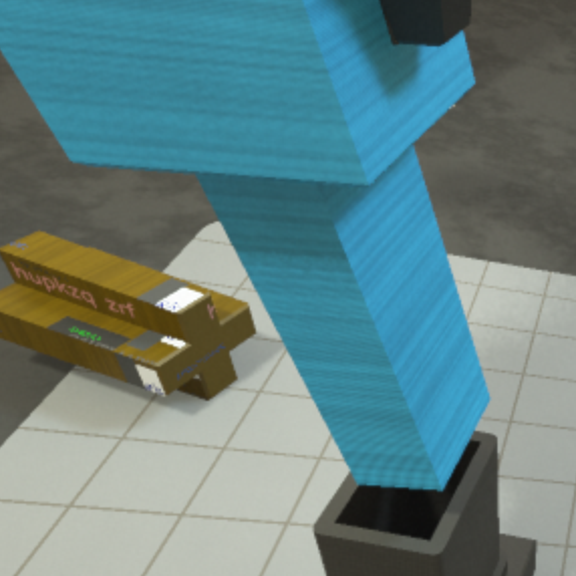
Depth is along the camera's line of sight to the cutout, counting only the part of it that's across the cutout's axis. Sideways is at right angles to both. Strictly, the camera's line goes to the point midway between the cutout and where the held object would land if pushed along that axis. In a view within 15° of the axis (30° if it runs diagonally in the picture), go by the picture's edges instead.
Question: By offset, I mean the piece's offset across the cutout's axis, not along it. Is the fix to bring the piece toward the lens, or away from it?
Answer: Toward the lens, 2 mm.
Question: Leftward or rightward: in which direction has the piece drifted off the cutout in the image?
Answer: Rightward
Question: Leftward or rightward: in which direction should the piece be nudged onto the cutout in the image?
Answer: Leftward
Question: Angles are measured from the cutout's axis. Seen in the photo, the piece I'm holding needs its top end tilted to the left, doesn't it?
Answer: No
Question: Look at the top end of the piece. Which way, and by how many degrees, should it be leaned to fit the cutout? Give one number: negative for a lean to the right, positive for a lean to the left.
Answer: -11°
